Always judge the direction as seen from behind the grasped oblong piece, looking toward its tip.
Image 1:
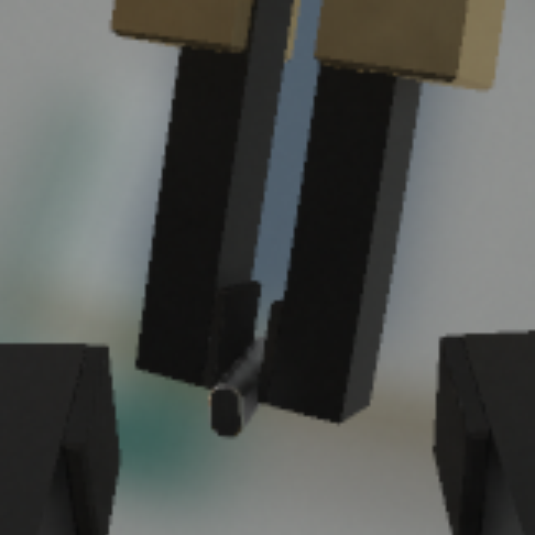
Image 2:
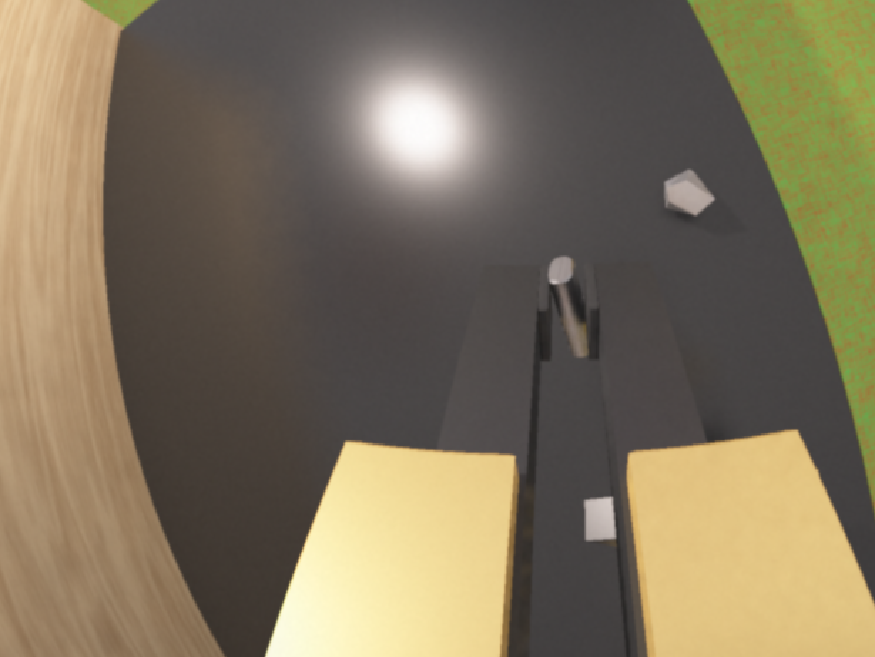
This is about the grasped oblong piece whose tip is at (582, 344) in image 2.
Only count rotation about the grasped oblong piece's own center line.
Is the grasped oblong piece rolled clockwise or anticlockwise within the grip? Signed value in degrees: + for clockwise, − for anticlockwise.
7
